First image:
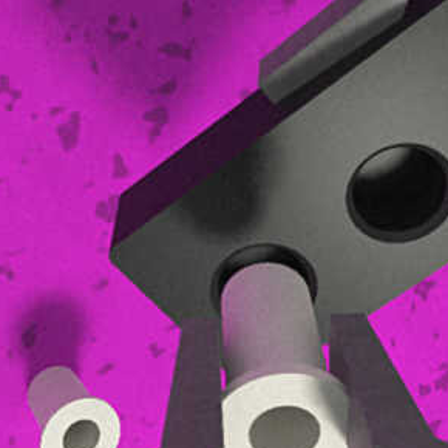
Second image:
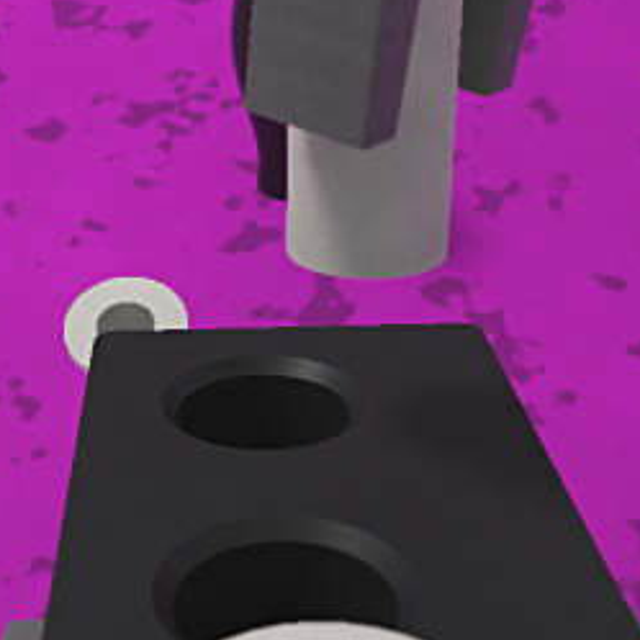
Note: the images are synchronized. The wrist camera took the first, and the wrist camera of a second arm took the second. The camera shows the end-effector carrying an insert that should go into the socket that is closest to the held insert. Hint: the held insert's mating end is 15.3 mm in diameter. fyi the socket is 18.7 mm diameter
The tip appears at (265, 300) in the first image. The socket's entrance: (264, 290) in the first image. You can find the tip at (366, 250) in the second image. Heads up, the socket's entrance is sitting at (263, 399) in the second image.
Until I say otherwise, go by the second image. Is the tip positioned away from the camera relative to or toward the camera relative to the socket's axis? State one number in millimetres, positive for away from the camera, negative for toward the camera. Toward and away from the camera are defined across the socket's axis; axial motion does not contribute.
-4.8
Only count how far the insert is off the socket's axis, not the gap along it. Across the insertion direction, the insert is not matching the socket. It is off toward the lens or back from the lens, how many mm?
Toward the lens, 4.8 mm.
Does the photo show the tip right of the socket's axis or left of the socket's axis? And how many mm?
10.2 mm right
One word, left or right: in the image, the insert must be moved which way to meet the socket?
left
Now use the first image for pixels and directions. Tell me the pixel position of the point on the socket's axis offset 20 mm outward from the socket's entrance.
(273, 356)
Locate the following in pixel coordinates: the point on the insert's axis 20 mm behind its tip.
(277, 381)
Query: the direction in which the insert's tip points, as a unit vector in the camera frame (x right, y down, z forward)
[-0.05, -0.39, 0.92]
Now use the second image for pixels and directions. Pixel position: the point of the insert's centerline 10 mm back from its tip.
(369, 149)
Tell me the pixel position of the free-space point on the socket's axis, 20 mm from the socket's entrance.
(263, 220)
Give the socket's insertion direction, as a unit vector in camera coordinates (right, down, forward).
[0.02, 0.92, 0.40]
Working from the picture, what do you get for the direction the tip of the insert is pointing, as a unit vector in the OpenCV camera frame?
[0.01, 0.92, 0.39]
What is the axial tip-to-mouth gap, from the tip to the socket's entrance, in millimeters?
18.8
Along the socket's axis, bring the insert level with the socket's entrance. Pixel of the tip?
(360, 422)
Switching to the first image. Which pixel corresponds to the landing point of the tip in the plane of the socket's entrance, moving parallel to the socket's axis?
(257, 242)
